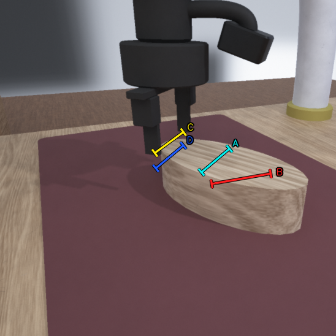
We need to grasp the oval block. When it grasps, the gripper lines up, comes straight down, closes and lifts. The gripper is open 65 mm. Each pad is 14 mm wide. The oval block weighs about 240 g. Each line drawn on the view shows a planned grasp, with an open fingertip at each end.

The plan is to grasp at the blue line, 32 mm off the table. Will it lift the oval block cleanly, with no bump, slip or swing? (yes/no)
no
